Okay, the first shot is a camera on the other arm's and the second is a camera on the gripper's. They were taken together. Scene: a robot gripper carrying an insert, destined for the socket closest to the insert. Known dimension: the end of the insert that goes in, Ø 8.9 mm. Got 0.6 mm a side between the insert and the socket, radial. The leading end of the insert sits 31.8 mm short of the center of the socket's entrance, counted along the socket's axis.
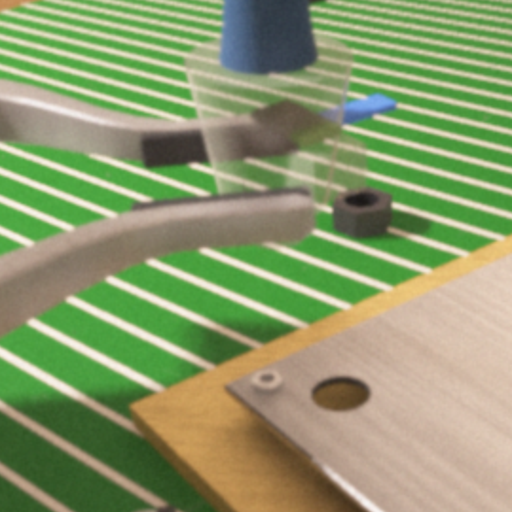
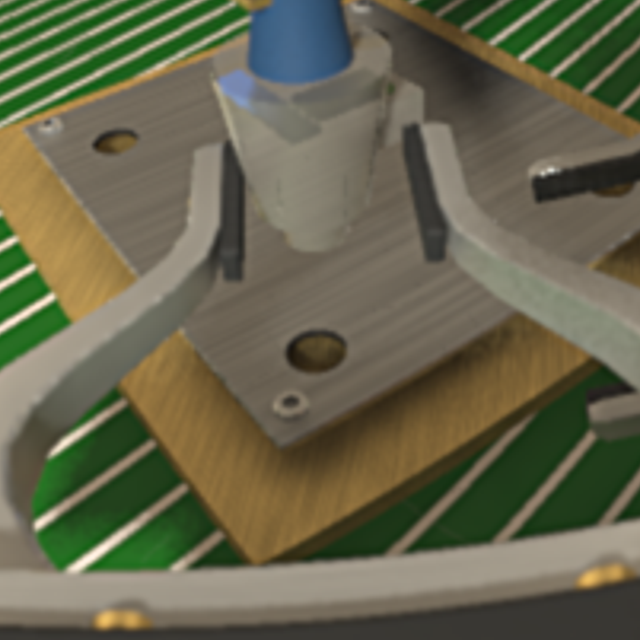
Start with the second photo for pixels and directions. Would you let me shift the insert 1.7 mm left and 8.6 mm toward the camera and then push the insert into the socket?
No. That move goes the wrong way. Move the insert 1.7 mm left and 8.6 mm away from the camera. Then guide it straight in.
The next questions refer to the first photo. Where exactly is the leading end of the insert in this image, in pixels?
(276, 235)
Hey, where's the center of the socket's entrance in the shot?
(340, 393)
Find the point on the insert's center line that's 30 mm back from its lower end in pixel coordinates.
(267, 34)
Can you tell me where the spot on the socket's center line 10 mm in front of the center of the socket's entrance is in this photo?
(338, 344)
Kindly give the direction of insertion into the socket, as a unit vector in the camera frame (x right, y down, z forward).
[0.07, 0.83, 0.56]
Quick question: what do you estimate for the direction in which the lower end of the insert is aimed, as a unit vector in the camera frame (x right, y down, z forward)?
[0.03, 0.82, 0.57]
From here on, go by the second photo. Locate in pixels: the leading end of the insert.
(315, 232)
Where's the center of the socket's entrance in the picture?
(316, 351)
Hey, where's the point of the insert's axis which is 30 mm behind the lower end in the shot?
(298, 34)
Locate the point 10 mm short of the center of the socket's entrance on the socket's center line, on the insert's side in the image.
(311, 307)
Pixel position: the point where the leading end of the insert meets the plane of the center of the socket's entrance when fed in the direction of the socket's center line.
(331, 388)
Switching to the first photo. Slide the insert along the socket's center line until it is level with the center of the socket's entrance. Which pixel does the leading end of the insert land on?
(291, 405)
